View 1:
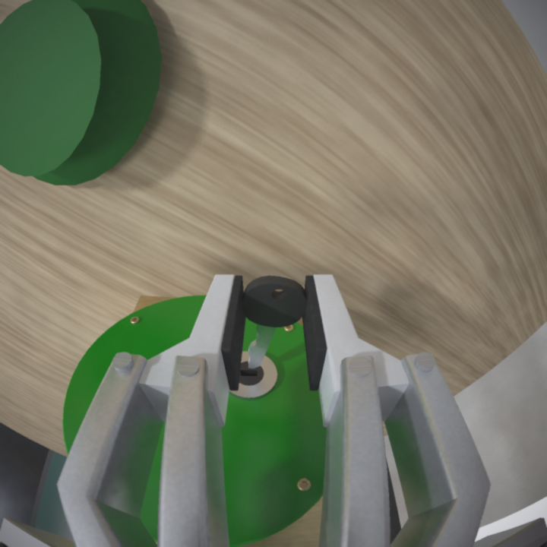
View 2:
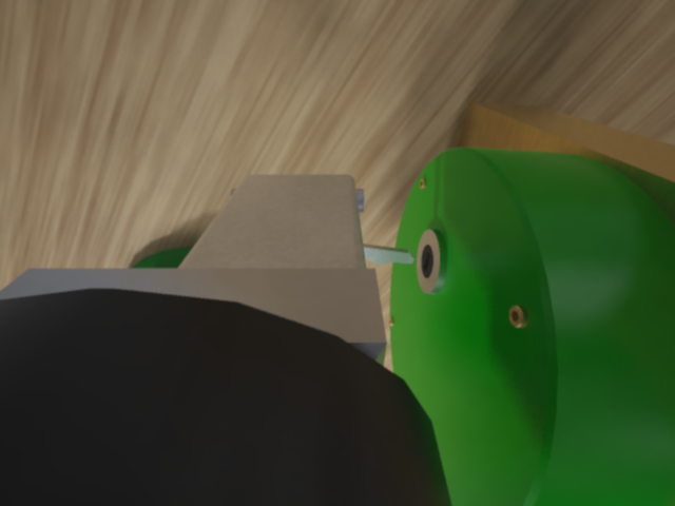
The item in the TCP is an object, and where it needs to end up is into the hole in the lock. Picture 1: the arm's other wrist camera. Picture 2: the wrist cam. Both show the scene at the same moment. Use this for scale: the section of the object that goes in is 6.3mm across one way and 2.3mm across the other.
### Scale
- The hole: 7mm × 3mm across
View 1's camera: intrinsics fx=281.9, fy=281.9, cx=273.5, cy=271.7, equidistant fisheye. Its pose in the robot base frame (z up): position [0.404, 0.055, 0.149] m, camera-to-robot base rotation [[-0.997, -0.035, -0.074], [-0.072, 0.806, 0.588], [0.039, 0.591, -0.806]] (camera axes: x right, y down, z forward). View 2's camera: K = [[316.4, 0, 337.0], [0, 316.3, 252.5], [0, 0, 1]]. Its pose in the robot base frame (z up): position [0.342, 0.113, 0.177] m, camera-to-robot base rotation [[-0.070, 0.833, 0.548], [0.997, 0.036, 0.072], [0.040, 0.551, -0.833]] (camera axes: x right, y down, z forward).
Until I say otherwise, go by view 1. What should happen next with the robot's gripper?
Tilt the object's back end 10 degrees left and 6 degrees to the far side, pivoting on its tip. Roll it 2 degrees counterclockwise, as seen from its back end. Move the object 0.8 mm left. Then push it straight in.
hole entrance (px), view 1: [248, 373]
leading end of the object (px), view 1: [250, 365]
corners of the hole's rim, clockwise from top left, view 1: [240, 369], [257, 370], [257, 376], [240, 375]
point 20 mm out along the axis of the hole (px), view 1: [249, 342]
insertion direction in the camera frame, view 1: [-0.07, 0.81, 0.59]
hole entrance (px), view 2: [427, 261]
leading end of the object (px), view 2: [412, 259]
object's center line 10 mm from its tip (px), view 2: [386, 256]
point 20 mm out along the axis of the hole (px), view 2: [372, 259]
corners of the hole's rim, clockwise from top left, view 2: [428, 251], [430, 255], [426, 271], [423, 266]
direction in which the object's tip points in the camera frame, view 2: [0.96, 0.12, 0.24]
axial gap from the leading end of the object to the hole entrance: 5.6 mm
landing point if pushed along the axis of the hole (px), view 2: [427, 259]
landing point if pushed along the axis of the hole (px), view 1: [250, 373]
